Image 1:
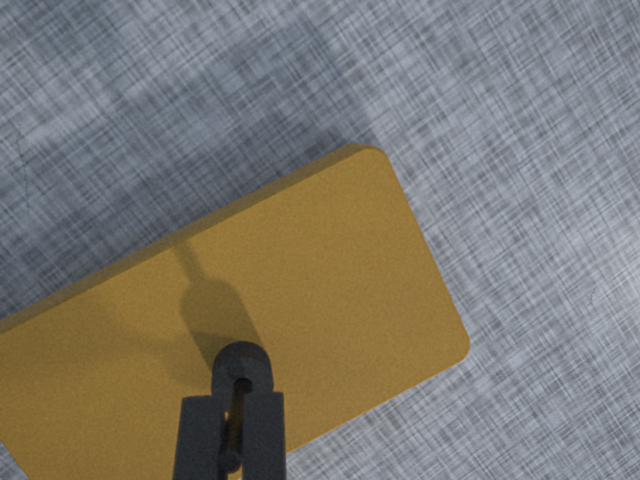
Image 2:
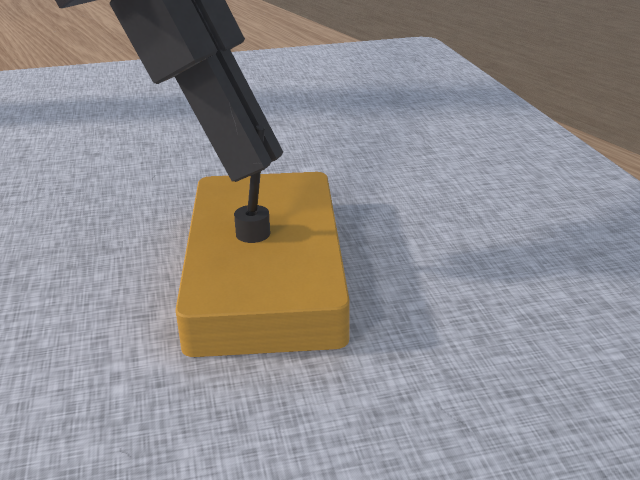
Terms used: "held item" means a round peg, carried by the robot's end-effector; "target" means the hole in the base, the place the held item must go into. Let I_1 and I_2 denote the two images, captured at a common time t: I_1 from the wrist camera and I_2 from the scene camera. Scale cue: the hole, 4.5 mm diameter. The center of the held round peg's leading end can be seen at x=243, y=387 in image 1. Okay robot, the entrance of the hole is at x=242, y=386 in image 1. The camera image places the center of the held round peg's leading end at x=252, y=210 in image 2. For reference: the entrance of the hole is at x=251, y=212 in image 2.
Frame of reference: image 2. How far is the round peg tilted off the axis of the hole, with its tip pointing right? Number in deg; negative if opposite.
-8

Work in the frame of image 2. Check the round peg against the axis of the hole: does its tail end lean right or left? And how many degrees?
right, 8 degrees
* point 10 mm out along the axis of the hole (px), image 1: x=243, y=407
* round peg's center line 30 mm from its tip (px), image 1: x=233, y=442
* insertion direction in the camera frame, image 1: [-0.14, -0.20, 0.97]
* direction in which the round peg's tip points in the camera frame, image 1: [-0.07, -0.08, 0.99]
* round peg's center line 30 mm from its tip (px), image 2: x=258, y=145
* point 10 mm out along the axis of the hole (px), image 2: x=250, y=192
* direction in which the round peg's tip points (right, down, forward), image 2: [-0.13, 0.86, 0.50]
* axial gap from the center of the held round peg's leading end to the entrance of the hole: 1.5 mm
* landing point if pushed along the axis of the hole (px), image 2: x=252, y=213
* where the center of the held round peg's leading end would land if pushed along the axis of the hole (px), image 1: x=242, y=385

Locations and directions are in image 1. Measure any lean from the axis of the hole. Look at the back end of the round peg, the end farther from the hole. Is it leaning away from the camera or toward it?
Toward it

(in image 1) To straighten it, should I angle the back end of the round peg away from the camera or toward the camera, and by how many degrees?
Away from the camera, 7 degrees
